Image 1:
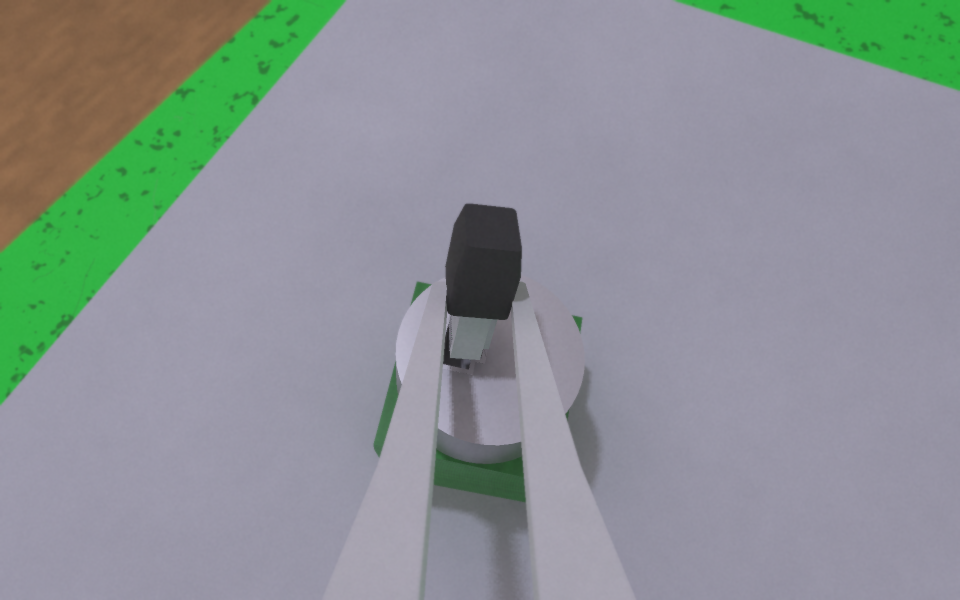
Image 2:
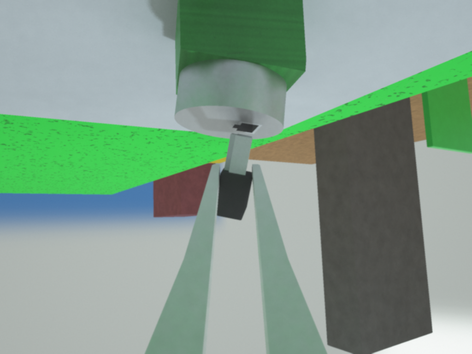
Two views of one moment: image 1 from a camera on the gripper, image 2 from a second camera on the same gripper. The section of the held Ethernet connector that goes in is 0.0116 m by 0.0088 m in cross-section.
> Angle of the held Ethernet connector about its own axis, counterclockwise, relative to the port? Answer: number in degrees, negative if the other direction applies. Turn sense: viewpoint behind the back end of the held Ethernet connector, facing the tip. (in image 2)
+12
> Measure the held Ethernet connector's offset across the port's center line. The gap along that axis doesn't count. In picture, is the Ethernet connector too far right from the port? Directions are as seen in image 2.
No
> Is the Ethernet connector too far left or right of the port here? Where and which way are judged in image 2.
left
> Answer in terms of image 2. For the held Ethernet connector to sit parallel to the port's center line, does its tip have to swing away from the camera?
yes
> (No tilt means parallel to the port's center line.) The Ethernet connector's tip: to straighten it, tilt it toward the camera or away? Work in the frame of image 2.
Away, by 19°.
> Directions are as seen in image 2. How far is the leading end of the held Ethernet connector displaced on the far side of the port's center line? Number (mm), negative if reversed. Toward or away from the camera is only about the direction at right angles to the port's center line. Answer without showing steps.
-1
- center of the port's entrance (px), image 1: (459, 342)
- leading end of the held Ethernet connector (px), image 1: (463, 339)
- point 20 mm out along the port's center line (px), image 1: (466, 304)
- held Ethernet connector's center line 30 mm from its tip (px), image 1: (489, 238)
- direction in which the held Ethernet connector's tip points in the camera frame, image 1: [-0.18, 0.69, 0.70]
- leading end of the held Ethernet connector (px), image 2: (244, 135)
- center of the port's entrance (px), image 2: (247, 127)
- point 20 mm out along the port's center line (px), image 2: (242, 176)
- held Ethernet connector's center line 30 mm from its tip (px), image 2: (231, 207)
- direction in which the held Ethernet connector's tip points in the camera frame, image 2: [0.18, -0.97, -0.18]
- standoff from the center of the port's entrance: 4 mm
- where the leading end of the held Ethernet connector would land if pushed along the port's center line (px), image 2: (245, 127)
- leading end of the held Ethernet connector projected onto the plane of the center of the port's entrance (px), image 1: (462, 345)
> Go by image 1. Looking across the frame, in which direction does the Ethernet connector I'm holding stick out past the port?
To the right.
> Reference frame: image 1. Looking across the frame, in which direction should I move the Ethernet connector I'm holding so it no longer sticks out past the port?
To the left.
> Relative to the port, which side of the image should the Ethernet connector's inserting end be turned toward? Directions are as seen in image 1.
Right
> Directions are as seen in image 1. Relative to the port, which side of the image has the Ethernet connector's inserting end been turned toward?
Left
